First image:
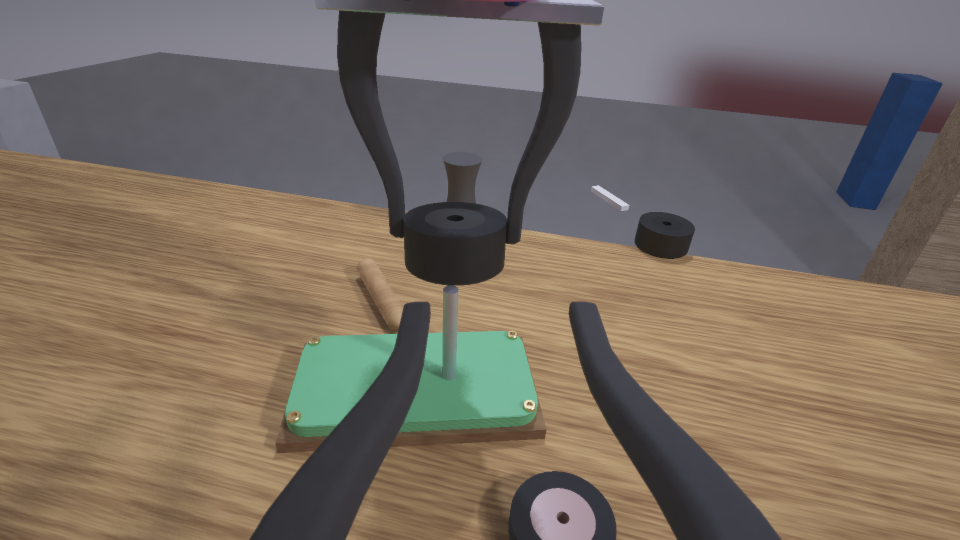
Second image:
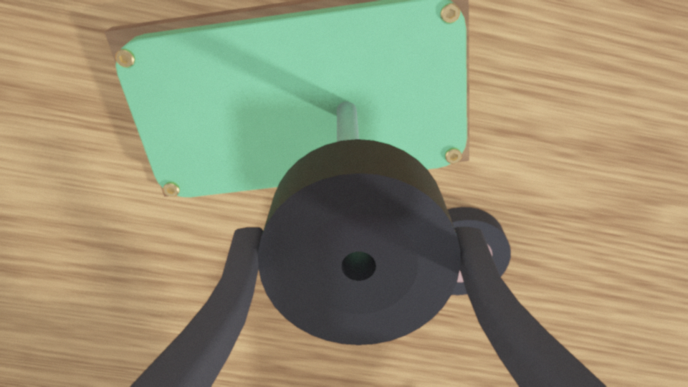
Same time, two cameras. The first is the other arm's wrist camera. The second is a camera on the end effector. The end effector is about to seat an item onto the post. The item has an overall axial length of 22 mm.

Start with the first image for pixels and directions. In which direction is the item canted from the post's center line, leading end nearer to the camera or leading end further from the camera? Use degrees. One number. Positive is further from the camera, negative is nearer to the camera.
-6
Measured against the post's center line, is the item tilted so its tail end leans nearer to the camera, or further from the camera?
Further
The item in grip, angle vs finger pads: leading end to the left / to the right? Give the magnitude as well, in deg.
Right, 1 degree
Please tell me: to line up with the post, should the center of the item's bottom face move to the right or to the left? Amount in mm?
Left, 1.6 mm
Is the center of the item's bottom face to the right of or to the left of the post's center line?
Right
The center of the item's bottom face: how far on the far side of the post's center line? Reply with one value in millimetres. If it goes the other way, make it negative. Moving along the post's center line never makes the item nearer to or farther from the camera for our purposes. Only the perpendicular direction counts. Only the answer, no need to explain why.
-0.7
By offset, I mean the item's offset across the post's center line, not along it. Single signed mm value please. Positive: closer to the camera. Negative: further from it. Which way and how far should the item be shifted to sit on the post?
-0.7
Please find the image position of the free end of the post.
(450, 289)
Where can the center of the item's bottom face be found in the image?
(454, 263)
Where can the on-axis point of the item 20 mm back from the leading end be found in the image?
(455, 221)
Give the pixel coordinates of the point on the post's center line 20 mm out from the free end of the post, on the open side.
(451, 252)
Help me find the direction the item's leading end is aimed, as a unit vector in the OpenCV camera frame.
[-0.03, 0.90, 0.44]
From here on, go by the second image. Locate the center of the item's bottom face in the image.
(357, 220)
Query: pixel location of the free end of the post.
(349, 187)
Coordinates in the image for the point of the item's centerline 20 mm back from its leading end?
(358, 262)
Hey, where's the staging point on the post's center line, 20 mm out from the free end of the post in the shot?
(351, 229)
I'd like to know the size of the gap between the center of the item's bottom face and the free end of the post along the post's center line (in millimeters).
15.1 mm
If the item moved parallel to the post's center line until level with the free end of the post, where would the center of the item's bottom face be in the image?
(355, 189)
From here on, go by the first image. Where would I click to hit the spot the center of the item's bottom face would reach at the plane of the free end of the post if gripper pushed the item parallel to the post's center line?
(454, 290)
